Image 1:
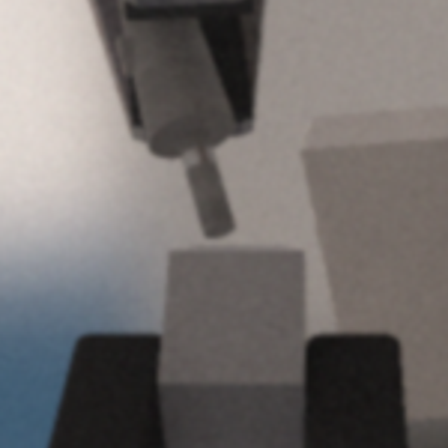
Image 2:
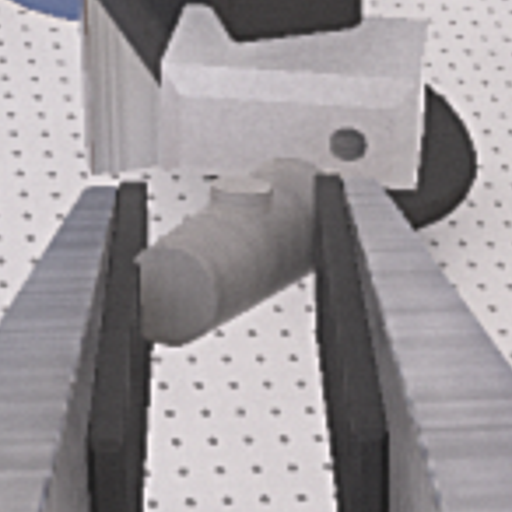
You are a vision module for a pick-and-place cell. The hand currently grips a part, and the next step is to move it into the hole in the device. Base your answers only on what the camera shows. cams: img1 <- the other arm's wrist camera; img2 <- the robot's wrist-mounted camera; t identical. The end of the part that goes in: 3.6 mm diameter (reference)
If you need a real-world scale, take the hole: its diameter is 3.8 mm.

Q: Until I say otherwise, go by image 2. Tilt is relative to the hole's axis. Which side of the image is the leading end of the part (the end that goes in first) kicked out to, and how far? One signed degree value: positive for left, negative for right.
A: -15.6°

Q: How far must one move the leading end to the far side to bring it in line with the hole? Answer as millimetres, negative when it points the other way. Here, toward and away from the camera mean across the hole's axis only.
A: +3.5

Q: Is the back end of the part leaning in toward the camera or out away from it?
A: toward

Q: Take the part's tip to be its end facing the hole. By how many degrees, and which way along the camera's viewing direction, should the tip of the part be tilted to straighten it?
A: 15.5° toward the camera
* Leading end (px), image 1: (219, 231)
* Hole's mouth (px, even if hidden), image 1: (247, 344)
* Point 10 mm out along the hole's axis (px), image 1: (251, 262)
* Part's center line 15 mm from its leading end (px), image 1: (185, 111)
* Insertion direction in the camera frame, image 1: [0.00, 0.68, -0.73]
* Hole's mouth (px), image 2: (348, 144)
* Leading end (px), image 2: (334, 187)
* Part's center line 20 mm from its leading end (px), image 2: (253, 240)
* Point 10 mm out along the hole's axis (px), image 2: (337, 197)
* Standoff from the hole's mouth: 14.0 mm
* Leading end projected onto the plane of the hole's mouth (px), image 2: (348, 113)
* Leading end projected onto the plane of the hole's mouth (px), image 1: (213, 344)

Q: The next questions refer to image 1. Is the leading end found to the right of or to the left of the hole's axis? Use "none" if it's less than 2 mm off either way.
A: Left
